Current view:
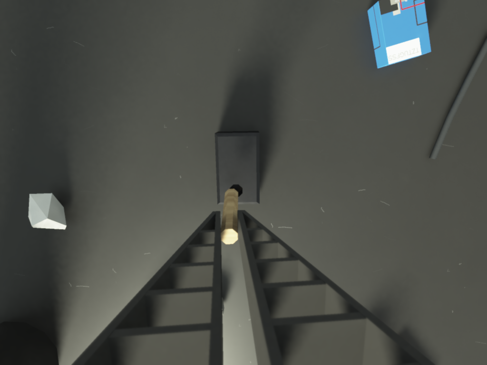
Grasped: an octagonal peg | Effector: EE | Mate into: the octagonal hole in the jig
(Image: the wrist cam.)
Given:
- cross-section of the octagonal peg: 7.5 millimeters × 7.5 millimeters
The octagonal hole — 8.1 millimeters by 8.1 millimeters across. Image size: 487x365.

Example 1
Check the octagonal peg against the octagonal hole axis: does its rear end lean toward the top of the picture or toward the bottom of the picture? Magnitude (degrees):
Down, 8.5°
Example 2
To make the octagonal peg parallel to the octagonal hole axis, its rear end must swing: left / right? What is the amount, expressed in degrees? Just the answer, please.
Left, 2.0°
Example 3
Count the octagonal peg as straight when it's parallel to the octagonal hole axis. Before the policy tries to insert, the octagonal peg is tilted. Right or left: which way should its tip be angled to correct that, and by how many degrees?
Right, 2.0 degrees
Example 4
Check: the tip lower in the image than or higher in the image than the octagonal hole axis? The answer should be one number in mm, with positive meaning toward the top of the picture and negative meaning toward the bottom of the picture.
1.0
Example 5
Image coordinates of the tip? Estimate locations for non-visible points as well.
[231, 194]
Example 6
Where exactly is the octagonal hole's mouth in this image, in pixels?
[236, 190]
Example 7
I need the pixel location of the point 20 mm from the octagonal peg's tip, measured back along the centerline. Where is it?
[230, 210]
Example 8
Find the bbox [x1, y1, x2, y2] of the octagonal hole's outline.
[229, 184, 242, 196]
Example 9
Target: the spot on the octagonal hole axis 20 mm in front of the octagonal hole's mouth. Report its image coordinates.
[234, 199]
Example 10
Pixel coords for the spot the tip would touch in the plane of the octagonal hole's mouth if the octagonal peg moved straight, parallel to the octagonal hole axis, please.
[232, 189]
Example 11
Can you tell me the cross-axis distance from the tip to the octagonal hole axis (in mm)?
2.2 mm
